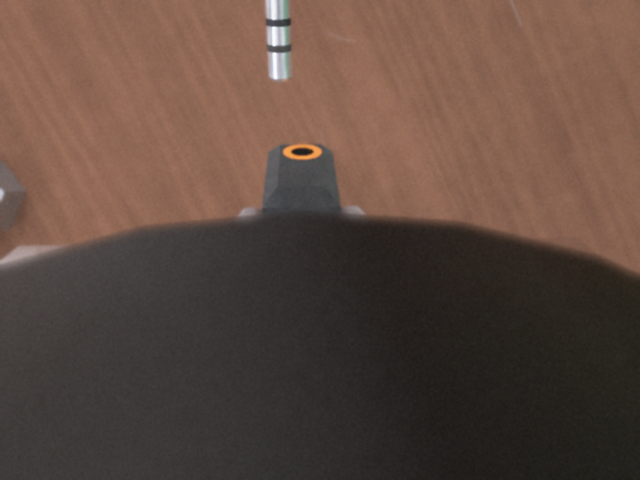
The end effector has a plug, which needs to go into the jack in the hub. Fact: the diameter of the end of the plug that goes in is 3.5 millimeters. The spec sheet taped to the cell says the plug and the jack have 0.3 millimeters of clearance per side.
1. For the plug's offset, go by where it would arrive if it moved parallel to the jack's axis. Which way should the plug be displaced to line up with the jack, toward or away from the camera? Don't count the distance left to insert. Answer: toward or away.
away

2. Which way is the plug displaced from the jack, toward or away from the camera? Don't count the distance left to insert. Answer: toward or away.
toward

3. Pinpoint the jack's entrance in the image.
(302, 151)

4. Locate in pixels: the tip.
(280, 79)

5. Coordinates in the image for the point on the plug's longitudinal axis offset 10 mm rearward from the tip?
(277, 7)

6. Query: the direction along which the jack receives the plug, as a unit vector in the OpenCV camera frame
[0.00, 0.85, 0.53]

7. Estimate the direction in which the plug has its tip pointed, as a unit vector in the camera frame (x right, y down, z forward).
[0.00, 0.85, 0.53]

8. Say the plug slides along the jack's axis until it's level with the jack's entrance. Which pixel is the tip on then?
(283, 165)

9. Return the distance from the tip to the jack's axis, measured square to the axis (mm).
6.6
